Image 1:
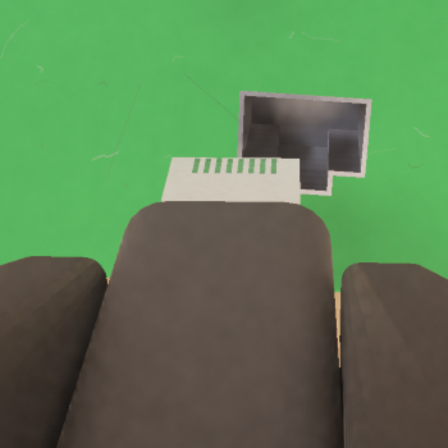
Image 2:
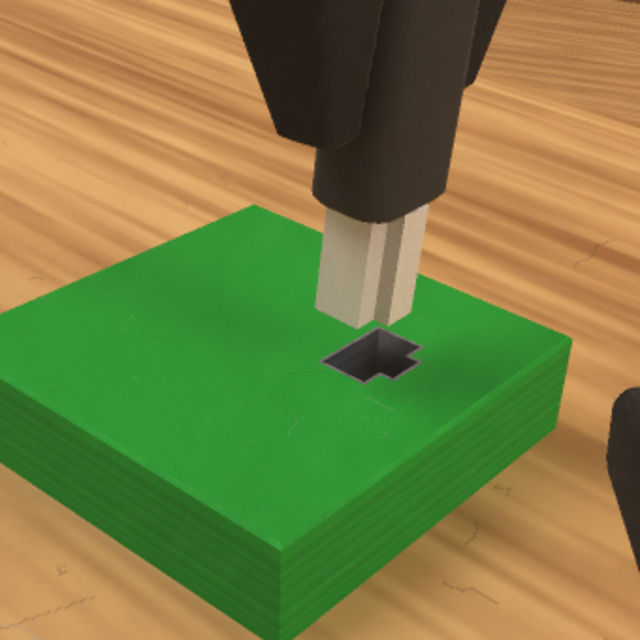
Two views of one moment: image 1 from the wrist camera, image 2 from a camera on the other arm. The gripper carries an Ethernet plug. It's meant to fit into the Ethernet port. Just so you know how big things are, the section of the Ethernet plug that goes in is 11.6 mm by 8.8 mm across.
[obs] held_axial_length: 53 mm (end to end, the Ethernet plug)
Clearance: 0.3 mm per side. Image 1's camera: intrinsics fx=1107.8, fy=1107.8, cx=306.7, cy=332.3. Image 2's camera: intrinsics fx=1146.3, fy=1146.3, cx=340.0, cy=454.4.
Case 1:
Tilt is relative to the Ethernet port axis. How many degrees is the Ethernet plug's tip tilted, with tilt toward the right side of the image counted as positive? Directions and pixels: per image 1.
-2.2°
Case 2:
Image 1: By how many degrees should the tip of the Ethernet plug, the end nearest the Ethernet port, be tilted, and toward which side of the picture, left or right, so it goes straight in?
2.2° to the right
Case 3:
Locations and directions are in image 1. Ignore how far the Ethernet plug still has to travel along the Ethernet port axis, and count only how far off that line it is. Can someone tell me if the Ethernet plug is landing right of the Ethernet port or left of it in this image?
It's landing left of it.
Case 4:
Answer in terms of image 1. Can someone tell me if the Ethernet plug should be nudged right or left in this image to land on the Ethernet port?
It should be nudged right.
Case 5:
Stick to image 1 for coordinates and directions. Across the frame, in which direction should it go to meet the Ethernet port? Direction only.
right
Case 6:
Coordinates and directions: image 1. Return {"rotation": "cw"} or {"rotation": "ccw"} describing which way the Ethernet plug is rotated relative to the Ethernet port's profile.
{"rotation": "ccw"}
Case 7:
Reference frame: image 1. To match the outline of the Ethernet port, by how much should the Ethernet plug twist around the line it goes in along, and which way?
Clockwise, 2.8°.
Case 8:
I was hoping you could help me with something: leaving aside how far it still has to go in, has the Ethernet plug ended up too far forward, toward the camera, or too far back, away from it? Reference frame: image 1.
back
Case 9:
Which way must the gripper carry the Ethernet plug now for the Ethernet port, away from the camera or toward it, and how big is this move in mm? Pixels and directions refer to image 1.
Toward the camera, 3 mm.
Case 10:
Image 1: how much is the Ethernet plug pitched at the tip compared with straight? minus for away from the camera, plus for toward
+3.2°
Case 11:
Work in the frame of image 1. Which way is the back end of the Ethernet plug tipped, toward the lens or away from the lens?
Away from the lens
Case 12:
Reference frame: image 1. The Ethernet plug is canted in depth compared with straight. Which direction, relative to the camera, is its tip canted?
Toward the camera
